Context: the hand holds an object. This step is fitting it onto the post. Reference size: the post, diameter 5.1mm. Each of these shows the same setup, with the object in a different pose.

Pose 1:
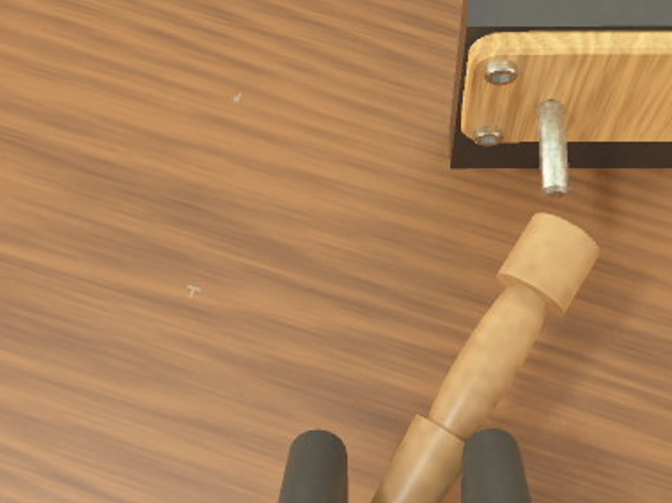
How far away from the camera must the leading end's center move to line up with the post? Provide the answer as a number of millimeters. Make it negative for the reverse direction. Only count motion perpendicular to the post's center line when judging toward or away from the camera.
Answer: 0.1
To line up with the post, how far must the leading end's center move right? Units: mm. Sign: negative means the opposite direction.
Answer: -1.5
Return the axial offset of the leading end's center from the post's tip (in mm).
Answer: 7.8 mm

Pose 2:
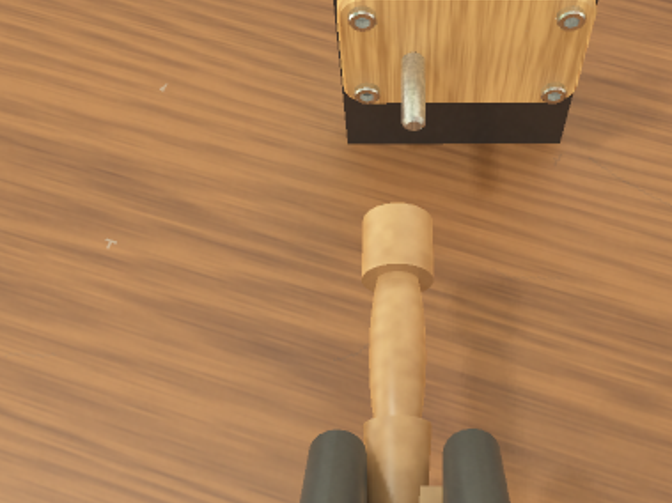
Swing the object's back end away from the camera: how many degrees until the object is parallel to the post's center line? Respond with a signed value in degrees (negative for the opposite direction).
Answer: 1
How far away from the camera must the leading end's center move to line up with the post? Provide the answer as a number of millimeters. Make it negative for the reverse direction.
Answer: 3.1
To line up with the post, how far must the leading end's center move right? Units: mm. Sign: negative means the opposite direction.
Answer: 3.4
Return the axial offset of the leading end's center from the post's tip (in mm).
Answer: 24.8 mm

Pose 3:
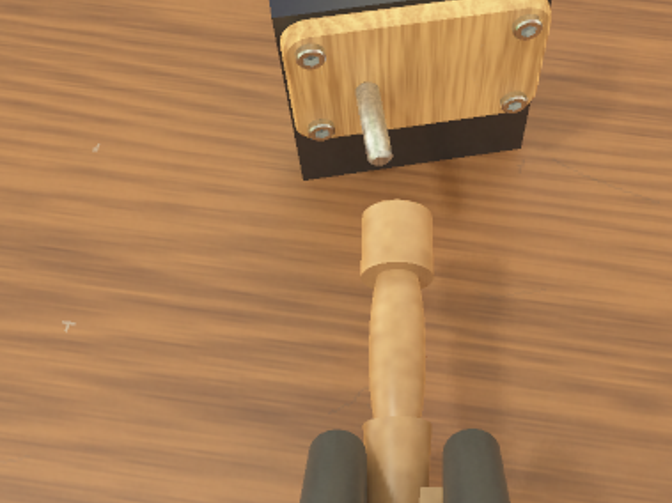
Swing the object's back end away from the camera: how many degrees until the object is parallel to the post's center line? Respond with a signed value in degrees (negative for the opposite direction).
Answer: 1
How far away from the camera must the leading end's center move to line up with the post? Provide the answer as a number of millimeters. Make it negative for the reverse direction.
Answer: -0.1
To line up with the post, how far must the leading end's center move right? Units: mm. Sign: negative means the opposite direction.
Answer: -1.1
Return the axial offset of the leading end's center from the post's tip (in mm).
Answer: 13.2 mm

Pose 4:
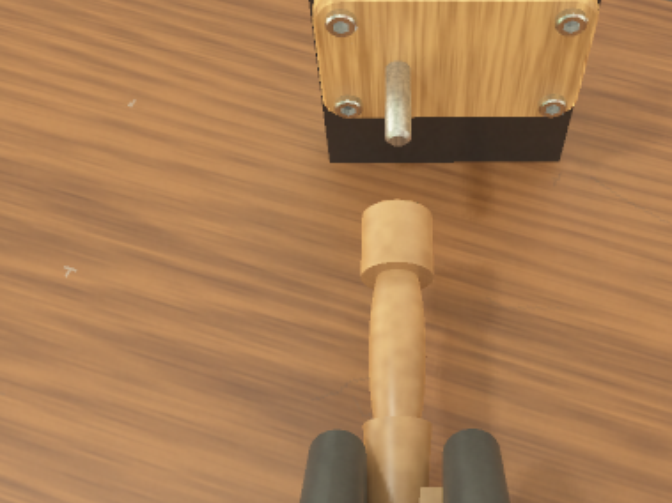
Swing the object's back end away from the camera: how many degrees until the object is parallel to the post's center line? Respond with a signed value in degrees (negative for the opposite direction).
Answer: -2
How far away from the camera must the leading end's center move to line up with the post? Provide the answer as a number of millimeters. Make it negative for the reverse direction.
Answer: -9.0
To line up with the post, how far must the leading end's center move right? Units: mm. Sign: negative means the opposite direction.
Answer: 0.3
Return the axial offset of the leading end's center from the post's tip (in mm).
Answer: 11.6 mm

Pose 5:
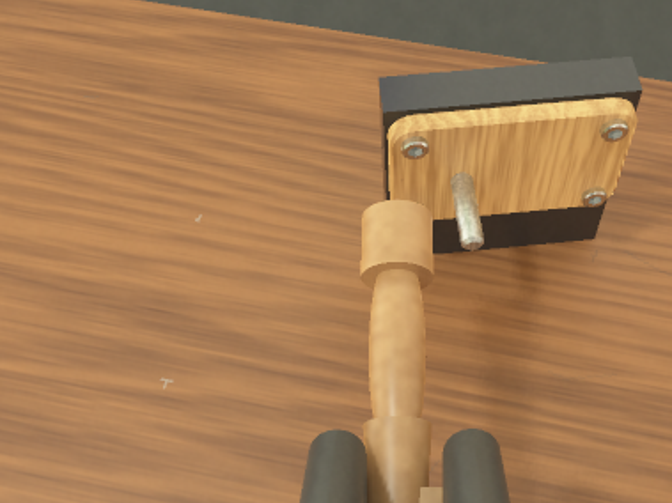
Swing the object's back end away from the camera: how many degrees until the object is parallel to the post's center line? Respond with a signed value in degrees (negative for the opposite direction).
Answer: -4
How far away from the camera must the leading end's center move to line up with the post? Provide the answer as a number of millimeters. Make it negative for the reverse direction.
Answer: 22.0
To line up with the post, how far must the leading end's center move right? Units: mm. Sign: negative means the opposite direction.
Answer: 14.5
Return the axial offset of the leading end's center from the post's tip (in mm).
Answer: 4.1 mm

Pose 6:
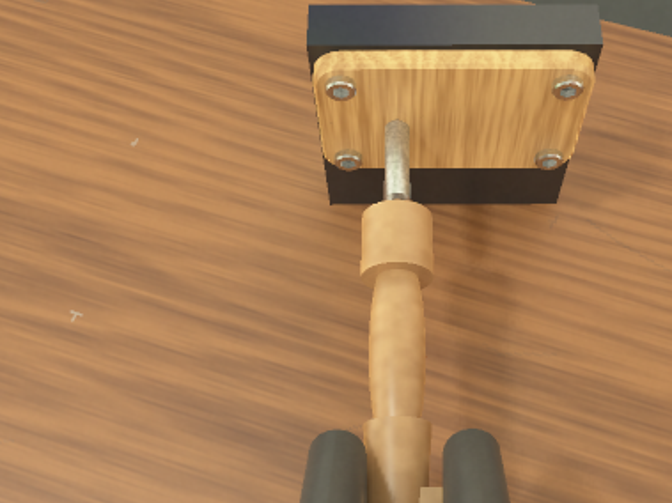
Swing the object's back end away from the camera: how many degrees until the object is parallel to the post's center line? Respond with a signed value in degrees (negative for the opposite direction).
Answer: 0
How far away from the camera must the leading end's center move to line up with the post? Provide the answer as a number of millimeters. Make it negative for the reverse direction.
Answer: 0.0
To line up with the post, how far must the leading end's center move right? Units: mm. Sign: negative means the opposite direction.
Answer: 0.0
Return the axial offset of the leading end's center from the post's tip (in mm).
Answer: 3.1 mm

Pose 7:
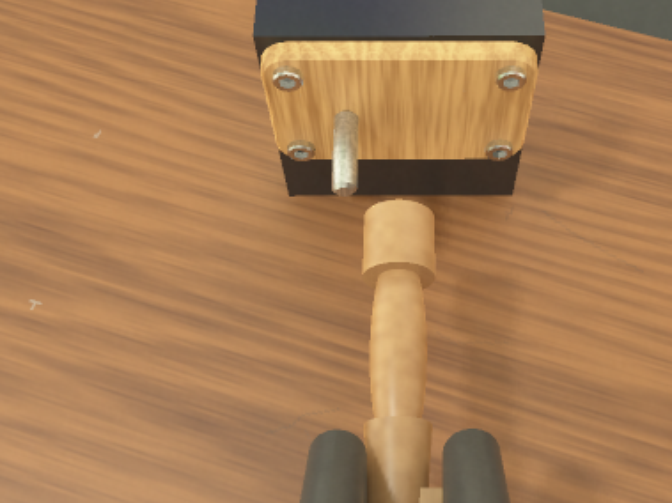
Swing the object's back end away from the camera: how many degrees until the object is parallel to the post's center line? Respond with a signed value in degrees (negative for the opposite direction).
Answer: 0
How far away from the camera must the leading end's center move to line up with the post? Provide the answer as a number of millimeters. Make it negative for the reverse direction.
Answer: 1.9
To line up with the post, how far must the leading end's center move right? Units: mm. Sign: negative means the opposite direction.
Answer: -10.9
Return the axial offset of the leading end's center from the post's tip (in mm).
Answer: 6.5 mm

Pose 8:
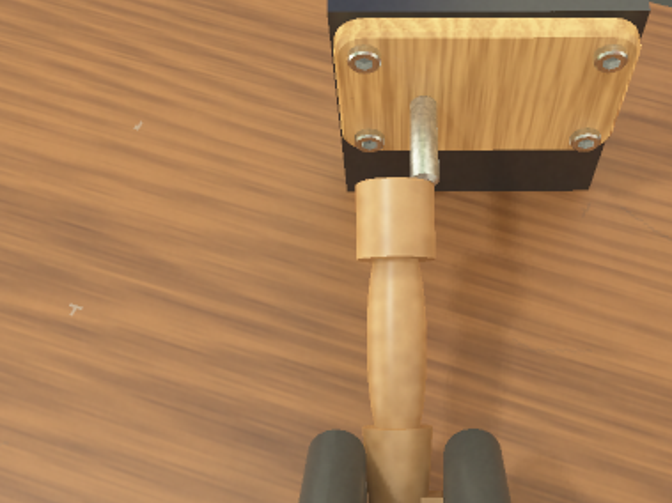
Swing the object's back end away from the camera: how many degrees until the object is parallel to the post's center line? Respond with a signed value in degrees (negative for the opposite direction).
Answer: -22
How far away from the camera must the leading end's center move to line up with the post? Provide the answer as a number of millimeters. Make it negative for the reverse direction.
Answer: 4.8
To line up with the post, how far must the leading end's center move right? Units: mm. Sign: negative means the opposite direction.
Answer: 5.3
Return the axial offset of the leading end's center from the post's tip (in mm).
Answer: 2.8 mm
